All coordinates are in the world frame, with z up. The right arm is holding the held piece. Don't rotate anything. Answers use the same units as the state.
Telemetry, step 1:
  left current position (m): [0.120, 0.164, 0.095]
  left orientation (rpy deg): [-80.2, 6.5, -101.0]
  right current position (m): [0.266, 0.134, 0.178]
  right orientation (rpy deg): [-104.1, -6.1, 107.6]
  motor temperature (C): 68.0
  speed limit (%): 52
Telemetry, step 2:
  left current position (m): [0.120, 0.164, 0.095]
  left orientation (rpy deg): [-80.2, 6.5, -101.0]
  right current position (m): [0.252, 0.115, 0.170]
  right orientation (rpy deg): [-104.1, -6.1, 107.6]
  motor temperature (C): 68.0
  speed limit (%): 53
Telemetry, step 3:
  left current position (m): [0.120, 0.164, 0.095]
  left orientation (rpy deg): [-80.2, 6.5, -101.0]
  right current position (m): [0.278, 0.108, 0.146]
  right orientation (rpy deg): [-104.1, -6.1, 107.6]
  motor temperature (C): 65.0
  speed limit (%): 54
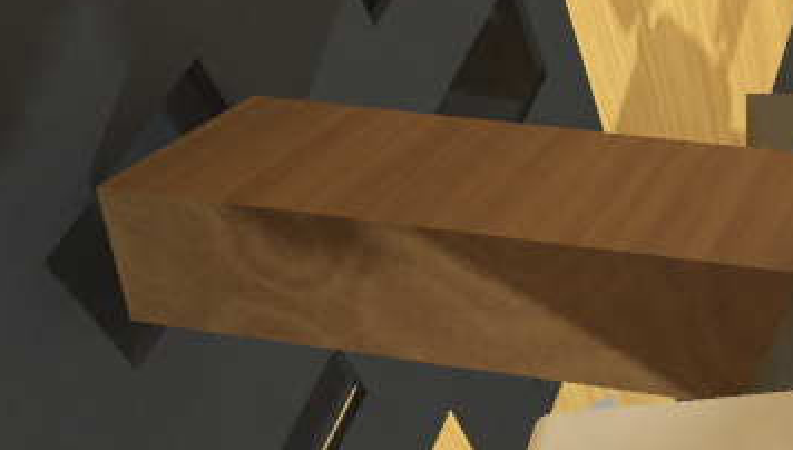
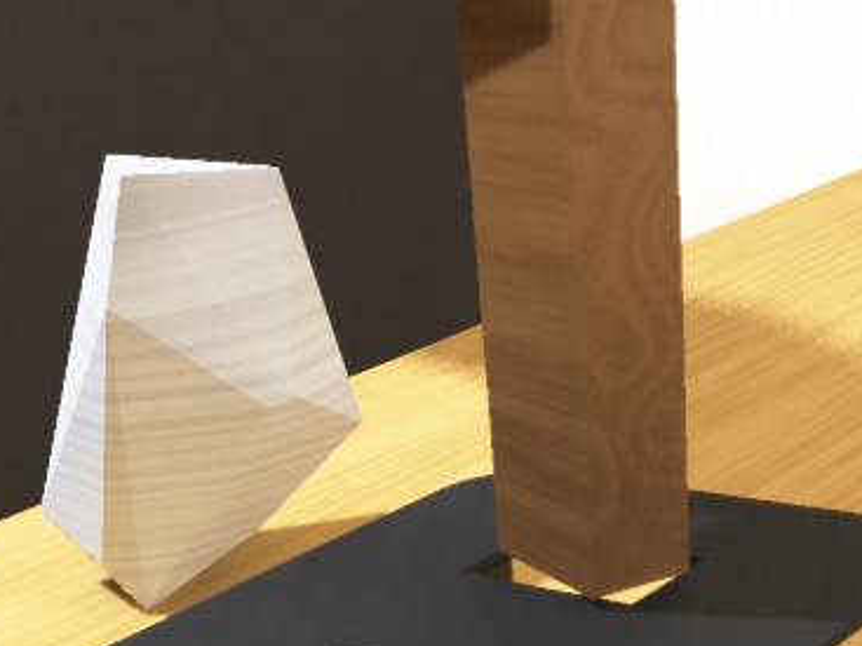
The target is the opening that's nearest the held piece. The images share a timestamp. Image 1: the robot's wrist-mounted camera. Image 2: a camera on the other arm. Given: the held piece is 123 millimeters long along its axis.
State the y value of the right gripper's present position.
0.108 m
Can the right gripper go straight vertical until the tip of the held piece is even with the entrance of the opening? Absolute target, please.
[0.278, 0.108, 0.144]
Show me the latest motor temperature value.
65.0 C
